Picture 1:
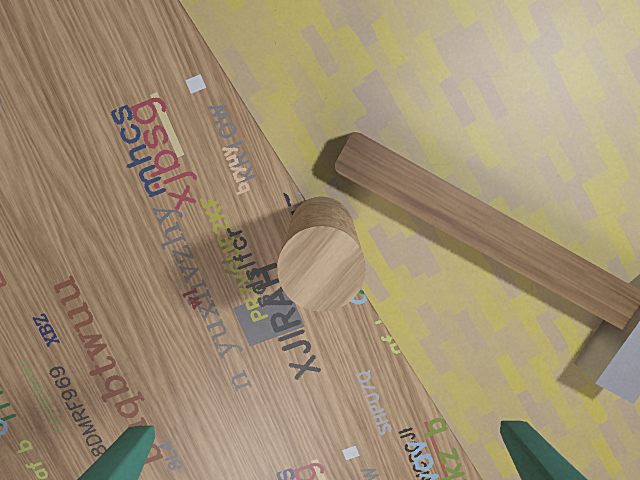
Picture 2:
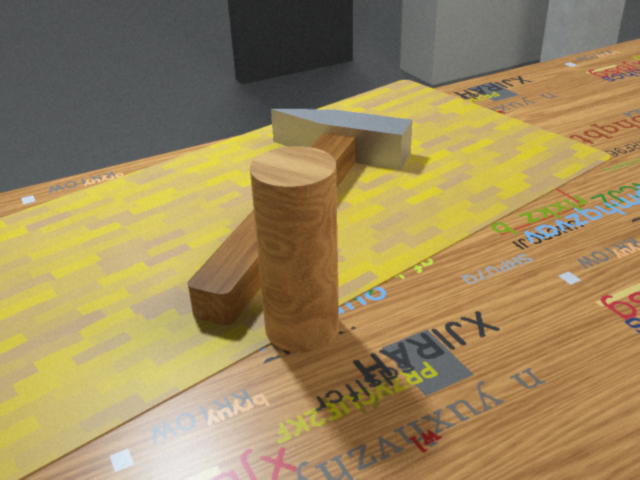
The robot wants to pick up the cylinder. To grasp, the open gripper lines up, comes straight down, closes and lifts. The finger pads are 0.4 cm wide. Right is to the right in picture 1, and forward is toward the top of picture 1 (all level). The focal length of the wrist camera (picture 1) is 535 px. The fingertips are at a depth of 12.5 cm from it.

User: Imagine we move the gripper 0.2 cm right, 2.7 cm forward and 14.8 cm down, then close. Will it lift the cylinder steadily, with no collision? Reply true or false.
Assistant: false

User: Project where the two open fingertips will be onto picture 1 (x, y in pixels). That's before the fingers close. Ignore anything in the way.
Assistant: (246, 213) and (410, 210)
